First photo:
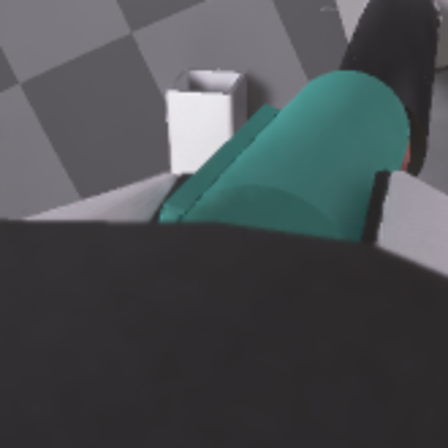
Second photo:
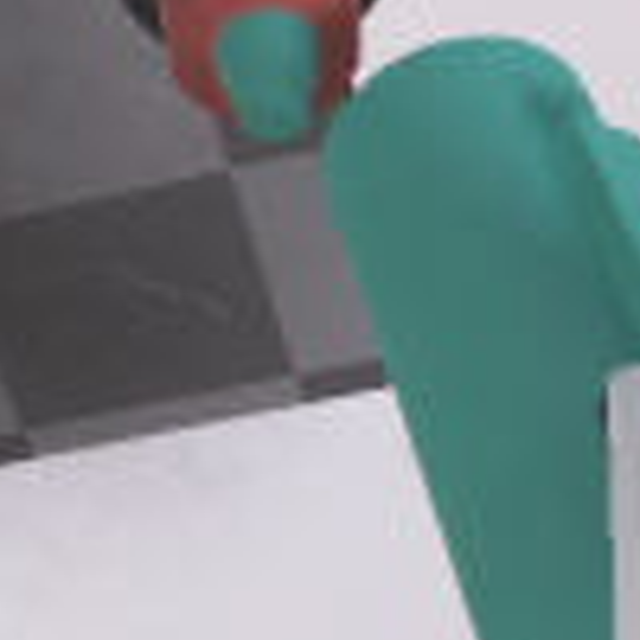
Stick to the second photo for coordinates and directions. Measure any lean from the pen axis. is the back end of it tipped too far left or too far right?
right
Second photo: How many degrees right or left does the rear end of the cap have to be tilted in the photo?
8° left.
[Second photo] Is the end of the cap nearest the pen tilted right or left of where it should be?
left
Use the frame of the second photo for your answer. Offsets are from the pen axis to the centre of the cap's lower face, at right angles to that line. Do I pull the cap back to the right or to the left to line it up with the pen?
left
